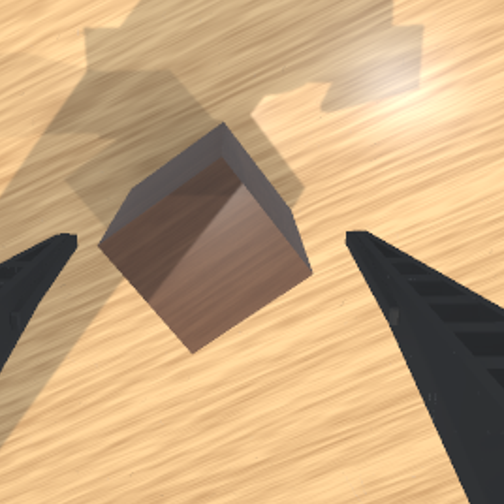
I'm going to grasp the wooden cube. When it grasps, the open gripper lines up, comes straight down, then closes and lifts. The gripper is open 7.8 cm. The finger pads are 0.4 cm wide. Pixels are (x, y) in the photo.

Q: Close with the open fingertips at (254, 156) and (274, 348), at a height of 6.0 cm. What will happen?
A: The fingers miss it, and close on air.
